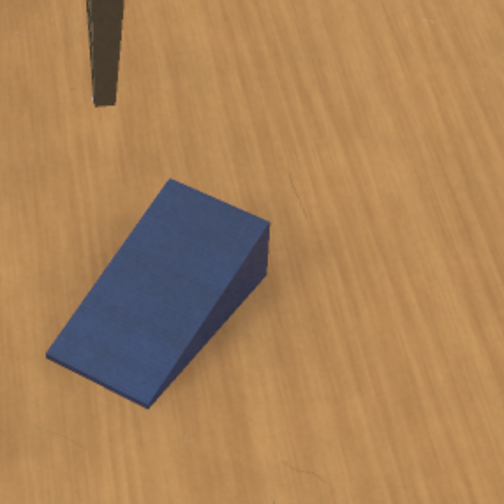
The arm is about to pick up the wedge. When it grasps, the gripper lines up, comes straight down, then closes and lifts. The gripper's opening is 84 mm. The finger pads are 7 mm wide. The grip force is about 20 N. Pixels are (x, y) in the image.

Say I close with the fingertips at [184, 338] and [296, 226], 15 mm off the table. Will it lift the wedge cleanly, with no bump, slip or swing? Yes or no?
No
